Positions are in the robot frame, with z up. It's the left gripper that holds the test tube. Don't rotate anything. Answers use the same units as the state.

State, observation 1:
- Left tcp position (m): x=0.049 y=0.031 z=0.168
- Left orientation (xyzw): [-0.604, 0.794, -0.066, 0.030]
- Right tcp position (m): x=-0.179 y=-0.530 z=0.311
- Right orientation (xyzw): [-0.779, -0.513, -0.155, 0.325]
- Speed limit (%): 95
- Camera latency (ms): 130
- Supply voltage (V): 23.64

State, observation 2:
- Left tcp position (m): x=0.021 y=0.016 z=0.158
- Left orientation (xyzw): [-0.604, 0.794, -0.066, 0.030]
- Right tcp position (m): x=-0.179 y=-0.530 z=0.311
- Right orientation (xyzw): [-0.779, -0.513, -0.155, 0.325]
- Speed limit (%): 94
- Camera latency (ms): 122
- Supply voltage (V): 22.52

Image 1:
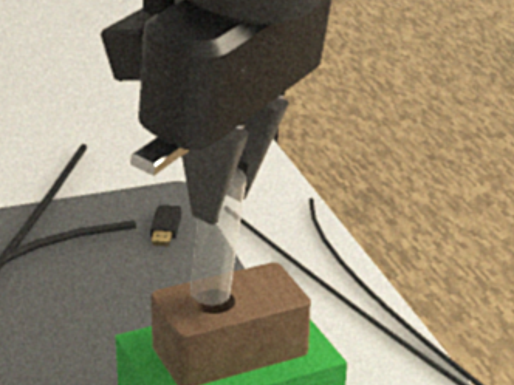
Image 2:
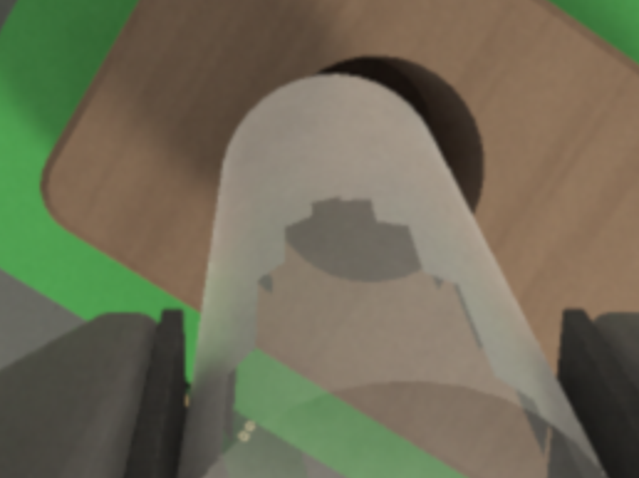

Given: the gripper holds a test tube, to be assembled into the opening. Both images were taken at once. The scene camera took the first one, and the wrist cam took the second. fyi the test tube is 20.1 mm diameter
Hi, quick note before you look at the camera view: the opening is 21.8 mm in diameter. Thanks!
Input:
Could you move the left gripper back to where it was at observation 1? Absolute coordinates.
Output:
x=0.049 y=0.031 z=0.168
